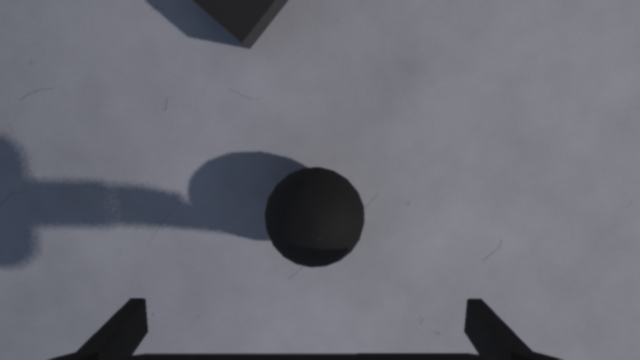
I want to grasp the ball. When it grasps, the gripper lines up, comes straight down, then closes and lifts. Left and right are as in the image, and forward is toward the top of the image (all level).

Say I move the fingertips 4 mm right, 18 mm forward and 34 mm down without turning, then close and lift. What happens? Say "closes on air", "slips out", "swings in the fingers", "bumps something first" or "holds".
slips out

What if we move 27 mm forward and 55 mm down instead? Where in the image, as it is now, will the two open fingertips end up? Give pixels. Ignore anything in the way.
(189, 194) and (424, 196)

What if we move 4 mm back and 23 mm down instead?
(171, 294) and (442, 294)
